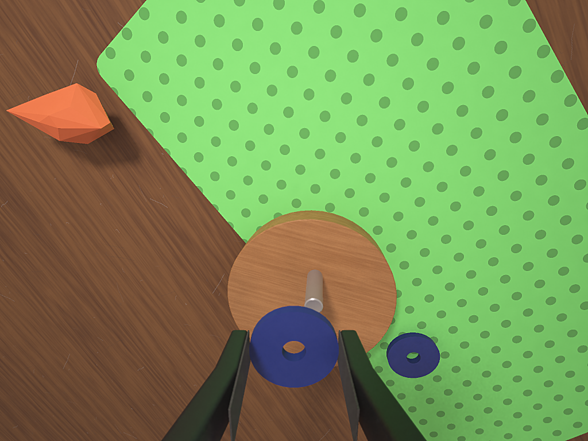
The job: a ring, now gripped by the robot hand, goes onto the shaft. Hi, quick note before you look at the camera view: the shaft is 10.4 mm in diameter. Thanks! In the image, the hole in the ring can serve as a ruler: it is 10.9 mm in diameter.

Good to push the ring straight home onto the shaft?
No. Tilt the ring's tail end 5° to the left, pivoting on its leading end. Shift the ring 0.008 m to the right and 0.002 m nearer to the camera. Then slide it straight on.
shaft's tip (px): [313, 307]
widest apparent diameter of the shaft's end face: 16 px
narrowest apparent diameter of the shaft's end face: 14 px
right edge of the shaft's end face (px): [321, 307]
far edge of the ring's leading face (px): [291, 378]
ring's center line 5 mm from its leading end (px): [293, 351]
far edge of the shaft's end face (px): [312, 314]
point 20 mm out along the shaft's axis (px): [312, 330]
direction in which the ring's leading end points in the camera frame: [0.00, -0.26, 0.96]

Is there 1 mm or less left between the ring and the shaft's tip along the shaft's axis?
no
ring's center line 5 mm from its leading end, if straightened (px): [292, 351]
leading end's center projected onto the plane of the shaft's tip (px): [298, 308]
